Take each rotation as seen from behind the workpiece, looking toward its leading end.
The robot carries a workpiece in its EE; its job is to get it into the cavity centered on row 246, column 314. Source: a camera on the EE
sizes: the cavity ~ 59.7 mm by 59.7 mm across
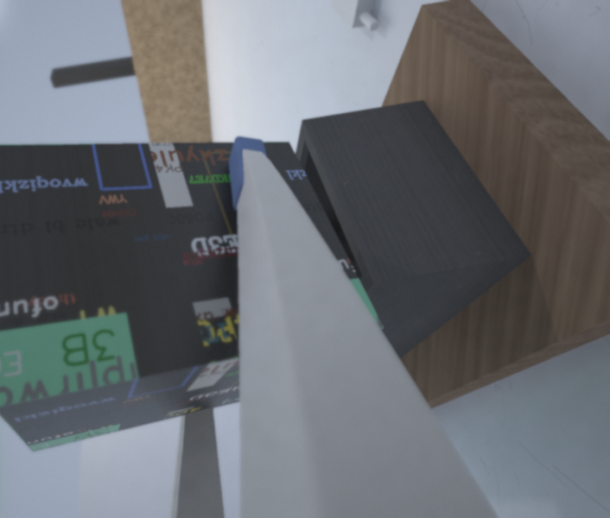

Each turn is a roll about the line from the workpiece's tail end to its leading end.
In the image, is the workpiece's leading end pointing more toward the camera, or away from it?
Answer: Away
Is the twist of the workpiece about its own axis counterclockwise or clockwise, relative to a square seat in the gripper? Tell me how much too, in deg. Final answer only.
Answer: Clockwise, 12°
